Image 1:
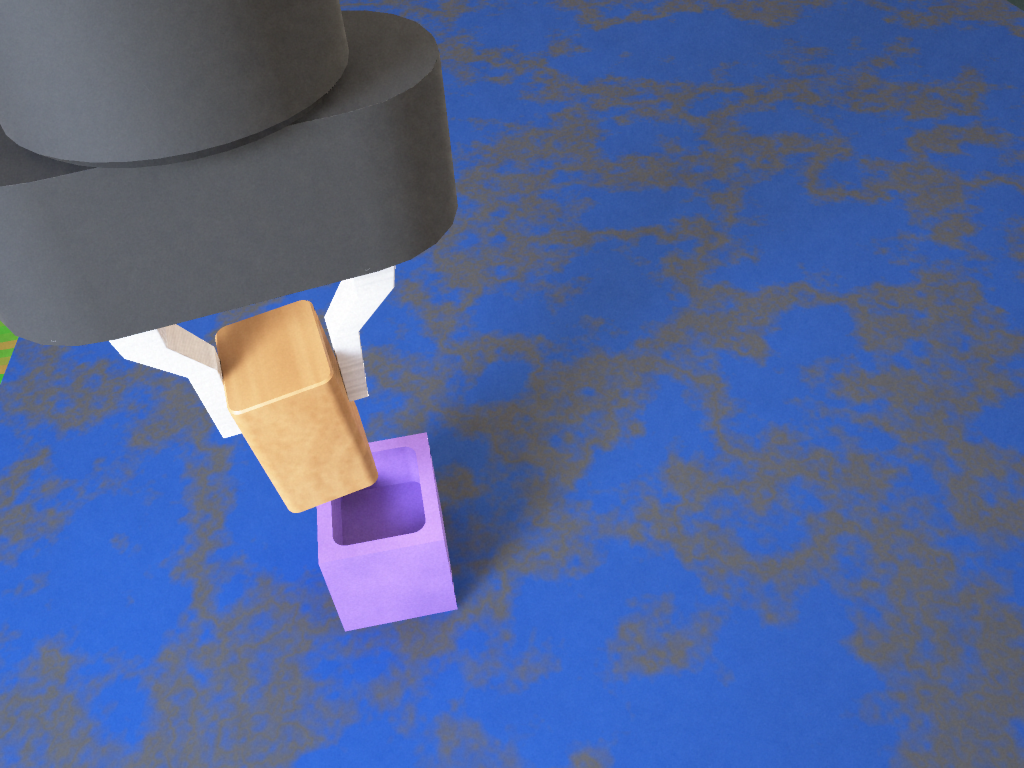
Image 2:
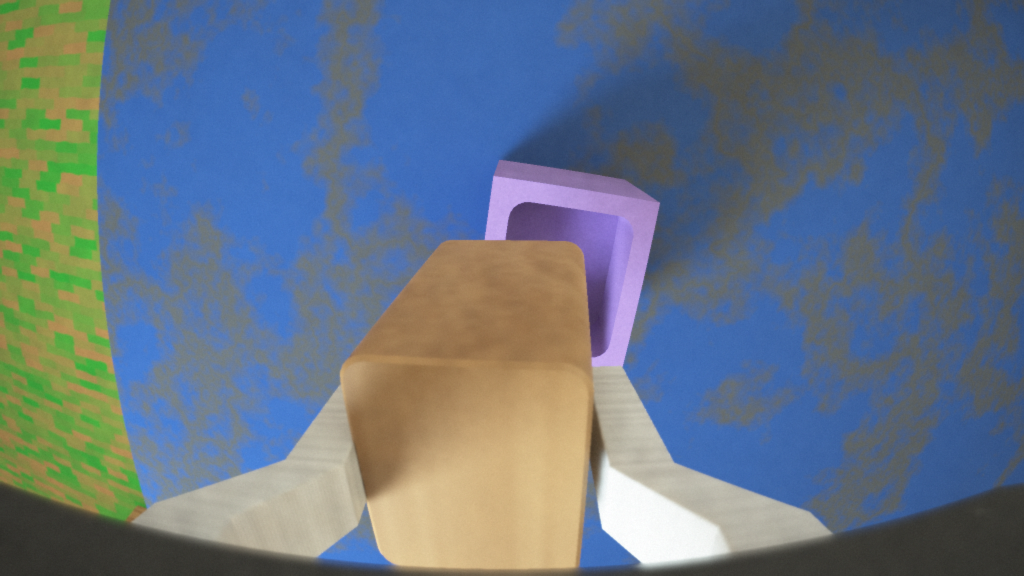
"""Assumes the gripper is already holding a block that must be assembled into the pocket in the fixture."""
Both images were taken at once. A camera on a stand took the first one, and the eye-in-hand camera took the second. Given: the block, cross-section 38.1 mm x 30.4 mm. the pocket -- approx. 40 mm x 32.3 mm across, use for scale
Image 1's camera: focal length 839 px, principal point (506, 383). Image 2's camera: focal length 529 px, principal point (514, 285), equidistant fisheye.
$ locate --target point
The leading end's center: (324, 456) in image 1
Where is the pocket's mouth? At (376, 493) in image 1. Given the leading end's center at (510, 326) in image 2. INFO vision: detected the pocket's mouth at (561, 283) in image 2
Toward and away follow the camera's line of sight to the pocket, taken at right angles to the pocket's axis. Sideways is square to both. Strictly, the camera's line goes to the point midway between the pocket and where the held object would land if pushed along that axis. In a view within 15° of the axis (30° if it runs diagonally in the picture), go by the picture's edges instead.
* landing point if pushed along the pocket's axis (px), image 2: (511, 285)
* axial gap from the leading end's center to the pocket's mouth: 26.9 mm
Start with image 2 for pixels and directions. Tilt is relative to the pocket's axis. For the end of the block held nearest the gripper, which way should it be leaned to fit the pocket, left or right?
right
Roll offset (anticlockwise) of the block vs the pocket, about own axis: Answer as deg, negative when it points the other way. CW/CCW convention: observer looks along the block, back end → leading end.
+9
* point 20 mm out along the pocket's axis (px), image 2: (568, 312)
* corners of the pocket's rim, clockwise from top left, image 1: (329, 460), (414, 444), (427, 530), (333, 548)
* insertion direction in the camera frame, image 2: [0.00, -0.32, 0.95]
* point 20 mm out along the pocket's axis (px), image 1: (366, 457)
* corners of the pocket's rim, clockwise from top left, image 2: (511, 199), (636, 218), (606, 359), (490, 344)
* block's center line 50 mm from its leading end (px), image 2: (469, 485)
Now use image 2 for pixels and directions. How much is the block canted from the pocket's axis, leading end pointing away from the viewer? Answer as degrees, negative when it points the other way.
-1
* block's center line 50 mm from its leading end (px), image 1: (272, 354)
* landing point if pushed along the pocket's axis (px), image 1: (340, 505)
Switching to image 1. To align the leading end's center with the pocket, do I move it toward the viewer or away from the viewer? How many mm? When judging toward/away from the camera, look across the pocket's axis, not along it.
away, 0.2 mm
